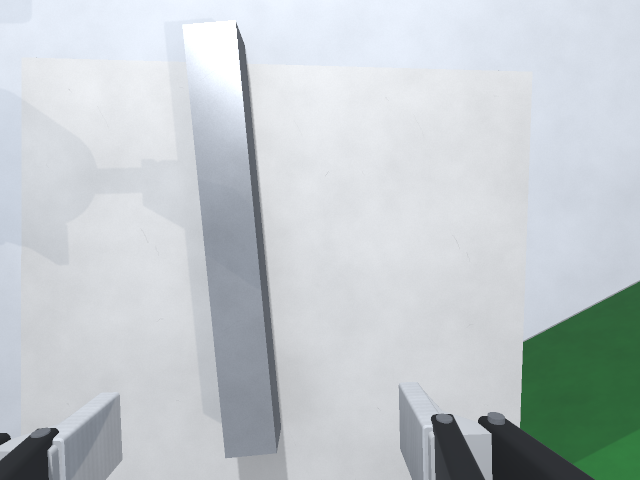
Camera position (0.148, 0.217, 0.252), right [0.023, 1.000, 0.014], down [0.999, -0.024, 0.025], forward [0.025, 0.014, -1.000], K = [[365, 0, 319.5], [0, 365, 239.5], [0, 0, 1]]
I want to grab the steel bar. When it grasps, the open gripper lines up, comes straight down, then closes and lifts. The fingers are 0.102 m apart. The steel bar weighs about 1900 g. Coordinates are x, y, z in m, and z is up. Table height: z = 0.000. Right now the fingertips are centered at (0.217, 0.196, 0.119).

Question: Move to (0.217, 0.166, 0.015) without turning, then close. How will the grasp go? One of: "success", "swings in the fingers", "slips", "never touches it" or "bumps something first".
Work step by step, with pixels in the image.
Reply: Open fingertips: (159, 341) and (316, 336)
Their height above the table: 0.015 m
Way in: clear.
The fingers overlap it by 0.014 m from their tips.
Width at the pads: 0.032 m
Once gripped, the pads press on it head-on.
Weight: about 1900 g
Center of mass: (235, 241), 0.064 m horizontally from the middle of where it's gripped
That's more twist than the pads can resist.
Answer: swings in the fingers
